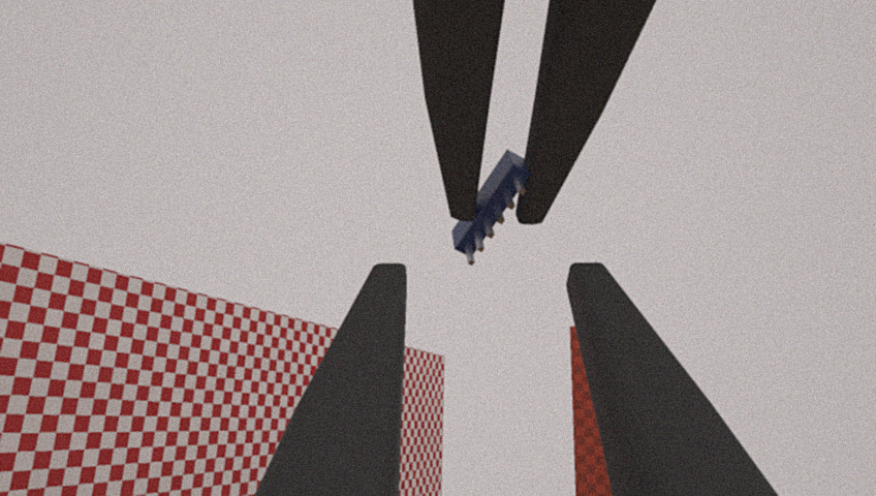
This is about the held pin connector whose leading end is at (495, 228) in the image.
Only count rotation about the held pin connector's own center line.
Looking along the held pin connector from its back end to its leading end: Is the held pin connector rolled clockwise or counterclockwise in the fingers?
counterclockwise
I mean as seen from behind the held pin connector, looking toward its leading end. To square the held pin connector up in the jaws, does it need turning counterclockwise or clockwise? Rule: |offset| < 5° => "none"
clockwise
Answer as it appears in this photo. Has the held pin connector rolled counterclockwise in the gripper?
no
